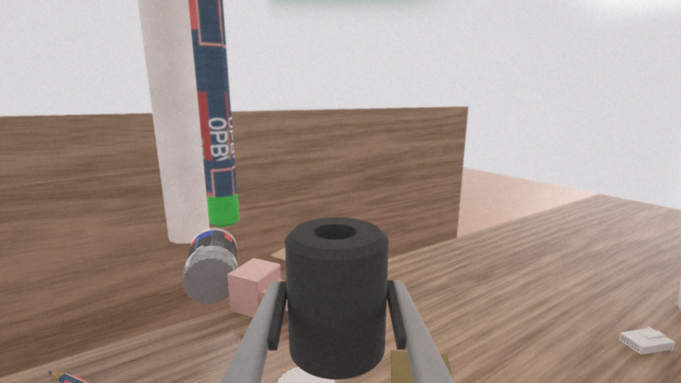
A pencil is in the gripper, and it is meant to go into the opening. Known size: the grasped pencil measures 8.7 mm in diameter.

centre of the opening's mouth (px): [335, 231]
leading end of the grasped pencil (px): [224, 223]
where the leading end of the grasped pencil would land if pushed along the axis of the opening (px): [226, 238]
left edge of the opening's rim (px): [313, 232]
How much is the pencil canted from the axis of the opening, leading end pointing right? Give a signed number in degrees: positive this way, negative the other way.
0
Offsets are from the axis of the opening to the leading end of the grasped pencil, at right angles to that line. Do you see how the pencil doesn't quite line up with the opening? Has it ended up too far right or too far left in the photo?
It's ended up too far left.
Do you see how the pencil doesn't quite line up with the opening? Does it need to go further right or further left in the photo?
It needs to go further right.
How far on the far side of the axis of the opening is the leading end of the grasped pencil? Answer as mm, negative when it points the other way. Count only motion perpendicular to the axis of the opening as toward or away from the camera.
-0.4
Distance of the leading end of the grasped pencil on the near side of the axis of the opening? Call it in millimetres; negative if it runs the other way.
0.4
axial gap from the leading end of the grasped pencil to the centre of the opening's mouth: 4.9 mm
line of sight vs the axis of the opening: 69°
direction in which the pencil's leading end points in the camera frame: [0.00, 0.97, 0.25]
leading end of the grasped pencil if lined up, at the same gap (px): [335, 216]
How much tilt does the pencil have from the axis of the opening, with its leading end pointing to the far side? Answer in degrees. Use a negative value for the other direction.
0
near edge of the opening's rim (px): [338, 239]
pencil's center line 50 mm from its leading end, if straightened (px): [209, 44]
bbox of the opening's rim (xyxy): [313, 224, 357, 239]
